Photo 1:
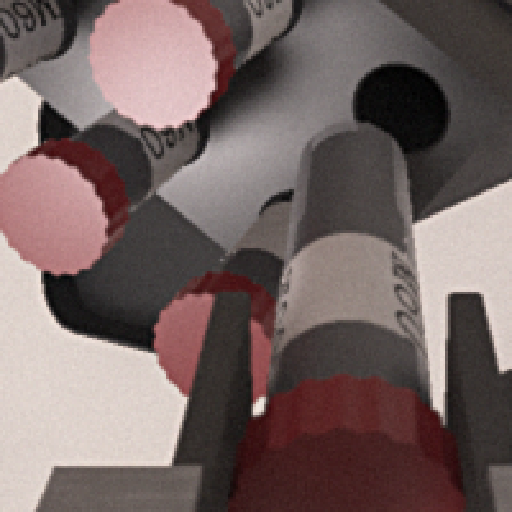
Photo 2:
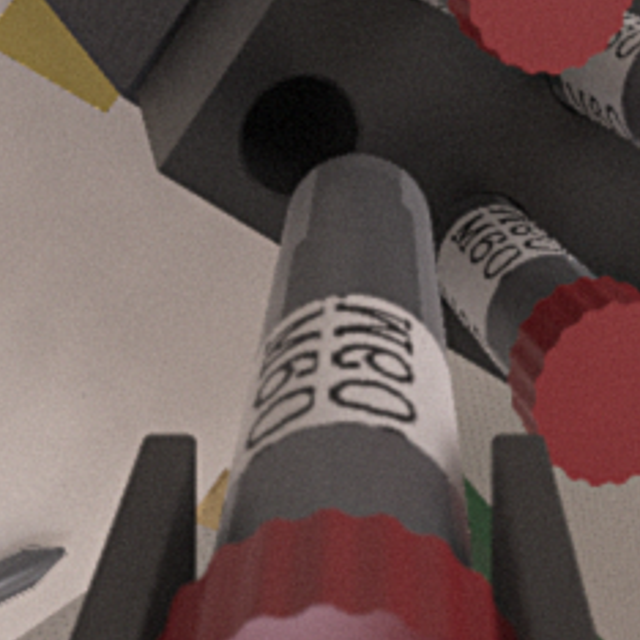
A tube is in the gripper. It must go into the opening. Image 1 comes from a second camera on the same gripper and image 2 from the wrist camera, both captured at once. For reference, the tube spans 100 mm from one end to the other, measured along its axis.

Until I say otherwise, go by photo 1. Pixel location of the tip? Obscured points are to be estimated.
(352, 170)

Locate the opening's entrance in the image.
(400, 110)

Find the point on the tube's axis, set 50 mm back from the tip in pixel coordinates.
(350, 299)

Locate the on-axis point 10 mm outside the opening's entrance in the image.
(390, 125)

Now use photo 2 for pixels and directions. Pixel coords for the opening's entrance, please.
(301, 137)

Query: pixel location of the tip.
(358, 224)

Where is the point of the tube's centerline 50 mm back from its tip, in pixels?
(350, 400)

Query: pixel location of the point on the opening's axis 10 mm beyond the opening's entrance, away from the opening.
(313, 153)

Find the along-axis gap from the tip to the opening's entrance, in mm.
40.7 mm

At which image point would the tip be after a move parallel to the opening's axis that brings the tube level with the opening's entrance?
(302, 146)

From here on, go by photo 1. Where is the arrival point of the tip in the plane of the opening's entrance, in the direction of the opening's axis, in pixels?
(400, 103)

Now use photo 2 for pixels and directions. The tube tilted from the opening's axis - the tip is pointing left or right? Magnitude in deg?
right, 17°

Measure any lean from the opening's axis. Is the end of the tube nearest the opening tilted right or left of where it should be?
right

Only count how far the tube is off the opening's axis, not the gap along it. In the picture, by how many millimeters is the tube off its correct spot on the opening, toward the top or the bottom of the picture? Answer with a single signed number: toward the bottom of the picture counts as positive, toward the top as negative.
+1.8 mm
